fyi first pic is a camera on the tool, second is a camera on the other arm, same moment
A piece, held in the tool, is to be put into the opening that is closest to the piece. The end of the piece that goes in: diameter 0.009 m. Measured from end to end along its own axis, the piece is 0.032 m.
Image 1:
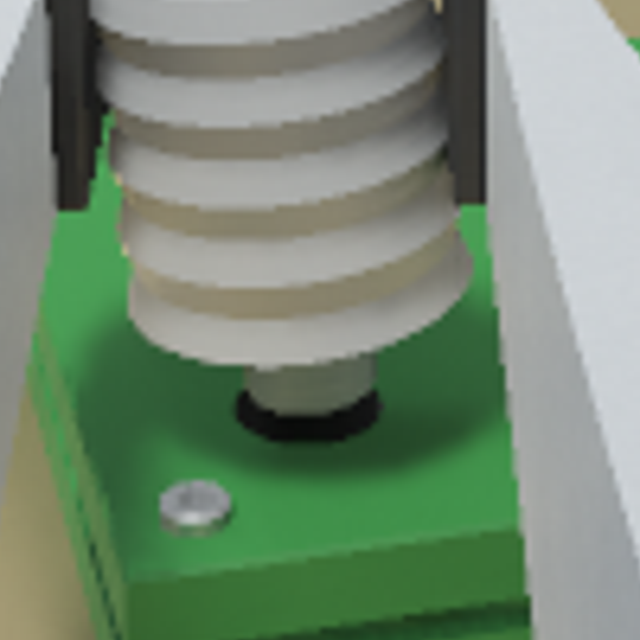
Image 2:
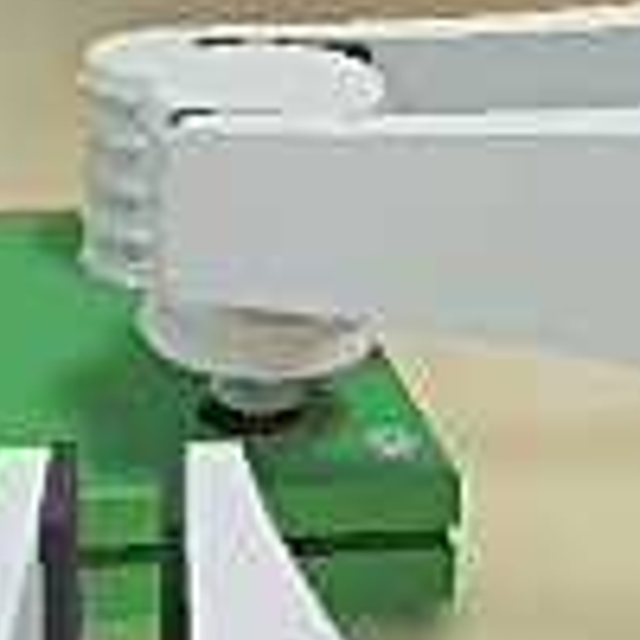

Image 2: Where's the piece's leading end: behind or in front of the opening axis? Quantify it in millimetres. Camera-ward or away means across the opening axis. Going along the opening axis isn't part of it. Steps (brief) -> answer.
Image 2: leading end at (258, 390), opening at (248, 413)
Image 1: leading end at (312, 381), opening at (307, 406)
Let g be the gap along the axis, d the offset away from image 2's camera, and s the offset to the right in image 2
s ≈ 0.8 mm
In image 2 it looks 2.3 mm out along the axis: 0.91 g + 0.41 d = 2.3
In image 1 it looks 0.3 mm across the axis (right is positive): 1.0 d + 0.03 s = 0.3
Solving: g = 2.4 mm, d = 0.3 mm
Answer: 0.3 mm behind
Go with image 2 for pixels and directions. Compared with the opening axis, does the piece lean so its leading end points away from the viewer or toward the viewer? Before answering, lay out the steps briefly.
Leading end at (258, 390)
30 mm back along its center line: (265, 103)
If it were straight, that would be at (265, 93)
The difference has a component of 8.7 px toward the viewer
At about 3.04 px/mm, that's 8.7 / 3.04 = 2.9 mm
Its upper end leans asin(2.9 / 30) = 6° that way, so its leading end points away from the viewer
Answer: Away
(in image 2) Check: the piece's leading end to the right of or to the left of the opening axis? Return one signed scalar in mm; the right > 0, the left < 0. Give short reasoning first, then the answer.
Leading end at (258, 390), opening at (248, 413)
Gap along the axis ≈ 2.3 mm
Pushed straight in, it lands at (257, 412)
Its miss has a component of 8.6 px to the right
Scale that way ≈ 10.28 px/mm
Offset = 8.6 / 10.28 = 0.8 mm
Answer: 0.8
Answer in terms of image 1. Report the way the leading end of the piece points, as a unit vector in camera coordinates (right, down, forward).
[0.12, 0.96, 0.24]
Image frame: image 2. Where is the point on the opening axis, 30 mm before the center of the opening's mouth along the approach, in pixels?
(256, 118)
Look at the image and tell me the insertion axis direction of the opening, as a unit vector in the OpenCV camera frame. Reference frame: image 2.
[0.00, 0.94, 0.35]
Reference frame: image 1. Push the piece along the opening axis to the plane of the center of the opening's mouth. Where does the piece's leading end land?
(313, 412)
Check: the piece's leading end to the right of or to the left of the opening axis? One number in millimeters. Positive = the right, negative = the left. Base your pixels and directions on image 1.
0.3
